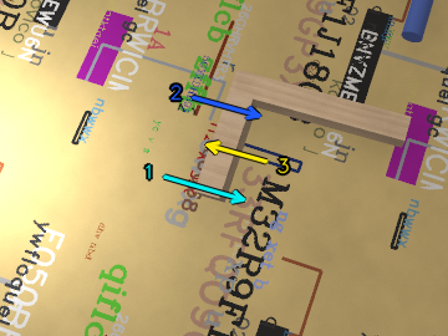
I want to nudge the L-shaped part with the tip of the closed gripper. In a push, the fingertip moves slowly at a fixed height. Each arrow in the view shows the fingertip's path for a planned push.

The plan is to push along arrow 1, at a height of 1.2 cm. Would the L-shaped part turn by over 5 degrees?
Yes

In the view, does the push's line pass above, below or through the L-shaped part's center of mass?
Below it

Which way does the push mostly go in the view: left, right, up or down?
right

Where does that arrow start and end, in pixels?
From (165, 176) to (243, 199)
